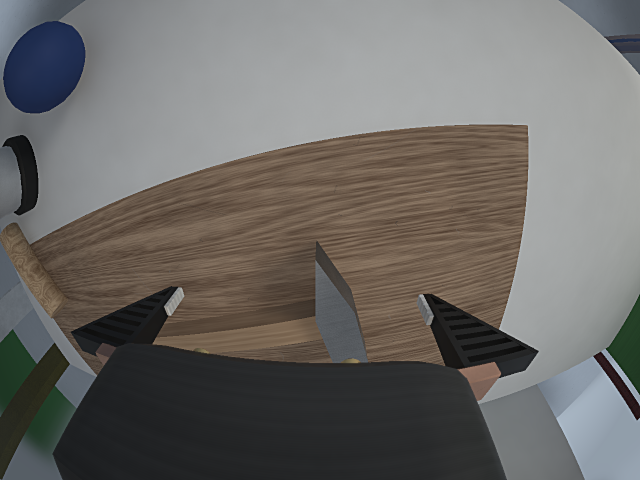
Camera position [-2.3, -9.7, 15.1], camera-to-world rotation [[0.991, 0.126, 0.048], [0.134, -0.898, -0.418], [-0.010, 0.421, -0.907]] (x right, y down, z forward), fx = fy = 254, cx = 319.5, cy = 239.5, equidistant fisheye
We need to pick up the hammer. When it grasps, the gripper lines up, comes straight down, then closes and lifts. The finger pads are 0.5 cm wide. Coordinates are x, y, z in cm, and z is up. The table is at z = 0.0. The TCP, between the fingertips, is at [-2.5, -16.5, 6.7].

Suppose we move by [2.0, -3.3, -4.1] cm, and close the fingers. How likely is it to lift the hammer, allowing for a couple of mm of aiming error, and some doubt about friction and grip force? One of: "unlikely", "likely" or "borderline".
borderline

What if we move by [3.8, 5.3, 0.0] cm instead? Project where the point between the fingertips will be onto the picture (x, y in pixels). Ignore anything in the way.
[418, 190]

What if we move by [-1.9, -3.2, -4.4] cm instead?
[268, 291]

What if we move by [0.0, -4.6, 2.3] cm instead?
[285, 401]

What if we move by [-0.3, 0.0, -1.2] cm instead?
[291, 281]

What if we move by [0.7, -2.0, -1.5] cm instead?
[309, 313]

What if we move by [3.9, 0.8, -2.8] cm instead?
[377, 261]

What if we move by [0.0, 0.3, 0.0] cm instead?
[296, 293]

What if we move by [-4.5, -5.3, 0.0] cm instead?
[211, 357]
